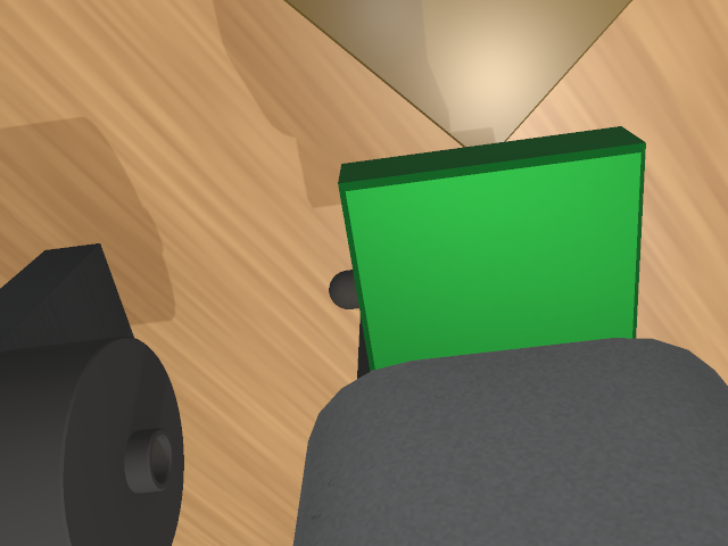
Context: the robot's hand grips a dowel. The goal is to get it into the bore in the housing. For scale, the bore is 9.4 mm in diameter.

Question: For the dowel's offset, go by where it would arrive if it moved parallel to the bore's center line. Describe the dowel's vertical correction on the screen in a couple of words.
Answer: Move it down

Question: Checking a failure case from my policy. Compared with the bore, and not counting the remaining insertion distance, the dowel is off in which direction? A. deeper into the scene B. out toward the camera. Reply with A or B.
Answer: A
